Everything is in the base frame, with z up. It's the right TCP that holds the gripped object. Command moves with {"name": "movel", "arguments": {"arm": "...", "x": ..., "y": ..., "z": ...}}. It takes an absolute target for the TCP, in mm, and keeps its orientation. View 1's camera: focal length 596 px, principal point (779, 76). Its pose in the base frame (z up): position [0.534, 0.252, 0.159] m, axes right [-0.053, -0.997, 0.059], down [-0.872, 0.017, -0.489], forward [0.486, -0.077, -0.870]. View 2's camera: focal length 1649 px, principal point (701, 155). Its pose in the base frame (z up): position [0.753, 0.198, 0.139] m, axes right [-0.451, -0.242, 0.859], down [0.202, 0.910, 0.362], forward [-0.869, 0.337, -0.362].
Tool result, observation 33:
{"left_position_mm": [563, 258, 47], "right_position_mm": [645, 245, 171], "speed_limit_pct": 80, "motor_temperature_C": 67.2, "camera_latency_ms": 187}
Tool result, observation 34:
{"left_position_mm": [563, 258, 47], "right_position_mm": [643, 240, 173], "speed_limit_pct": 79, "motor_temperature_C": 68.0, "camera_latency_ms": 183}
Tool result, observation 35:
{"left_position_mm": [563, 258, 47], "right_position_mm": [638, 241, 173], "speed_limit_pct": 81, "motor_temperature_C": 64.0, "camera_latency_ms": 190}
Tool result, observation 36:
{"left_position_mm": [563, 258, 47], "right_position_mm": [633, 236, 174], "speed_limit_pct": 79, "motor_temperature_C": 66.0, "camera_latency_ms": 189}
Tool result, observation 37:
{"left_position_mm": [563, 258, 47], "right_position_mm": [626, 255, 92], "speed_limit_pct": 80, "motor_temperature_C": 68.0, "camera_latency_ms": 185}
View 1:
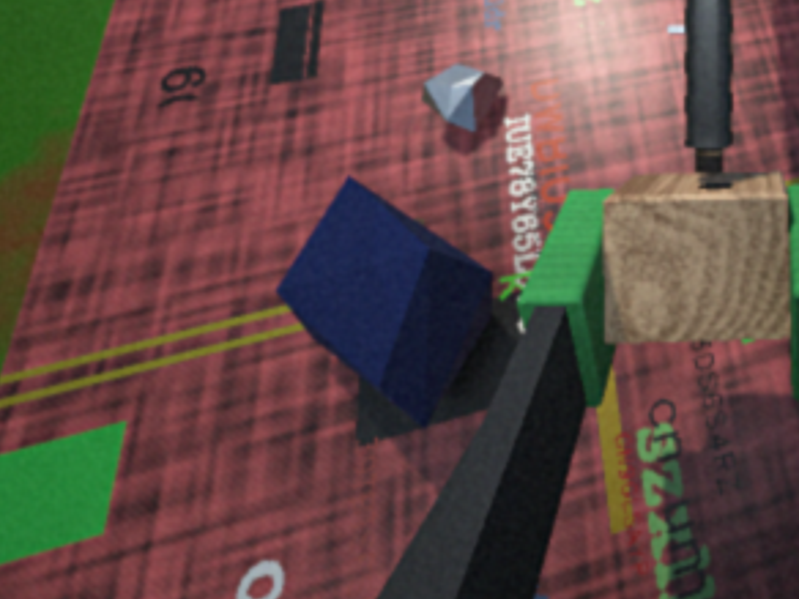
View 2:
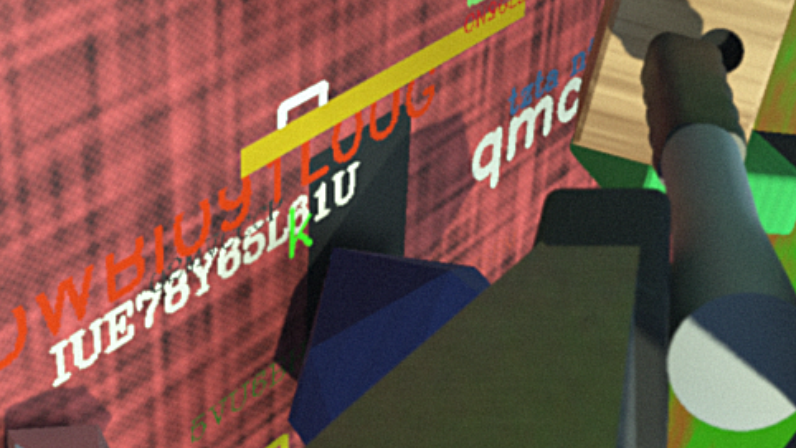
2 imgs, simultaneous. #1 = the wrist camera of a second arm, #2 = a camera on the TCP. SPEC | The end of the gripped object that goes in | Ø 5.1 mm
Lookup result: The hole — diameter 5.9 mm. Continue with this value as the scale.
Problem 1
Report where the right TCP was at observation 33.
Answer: [645, 245, 171]
